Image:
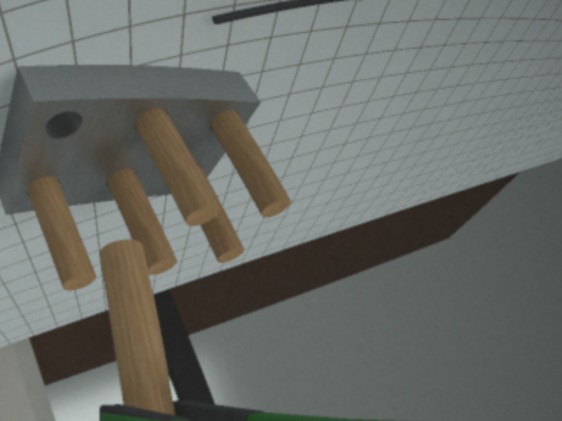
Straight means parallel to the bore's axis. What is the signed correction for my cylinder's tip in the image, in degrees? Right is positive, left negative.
-10°

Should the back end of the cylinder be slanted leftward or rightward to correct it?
It should be slanted rightward.

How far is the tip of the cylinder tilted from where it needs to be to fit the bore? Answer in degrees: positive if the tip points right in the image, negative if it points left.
+10°

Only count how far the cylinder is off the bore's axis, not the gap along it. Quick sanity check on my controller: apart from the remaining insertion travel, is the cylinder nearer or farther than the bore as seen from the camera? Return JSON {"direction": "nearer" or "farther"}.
{"direction": "nearer"}

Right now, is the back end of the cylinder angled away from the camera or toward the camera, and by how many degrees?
Toward the camera, 6 degrees

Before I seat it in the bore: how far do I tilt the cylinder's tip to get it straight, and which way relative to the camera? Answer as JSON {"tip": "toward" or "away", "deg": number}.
{"tip": "toward", "deg": 6}

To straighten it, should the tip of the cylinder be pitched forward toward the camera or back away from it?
The tip should be pitched forward toward the camera.
